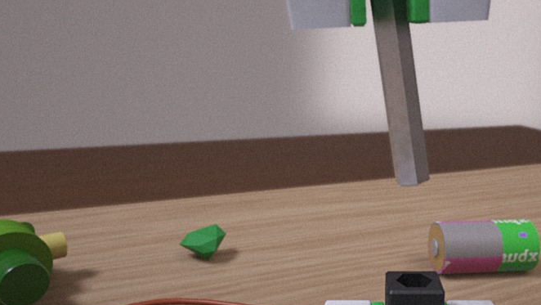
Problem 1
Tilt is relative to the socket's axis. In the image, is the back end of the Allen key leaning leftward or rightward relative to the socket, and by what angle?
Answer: Leftward, 9°
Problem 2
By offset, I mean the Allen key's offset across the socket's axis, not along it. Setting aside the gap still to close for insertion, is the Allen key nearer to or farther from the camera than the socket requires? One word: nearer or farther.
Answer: farther
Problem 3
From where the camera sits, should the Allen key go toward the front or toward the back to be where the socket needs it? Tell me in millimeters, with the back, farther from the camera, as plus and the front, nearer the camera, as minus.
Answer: -3 mm
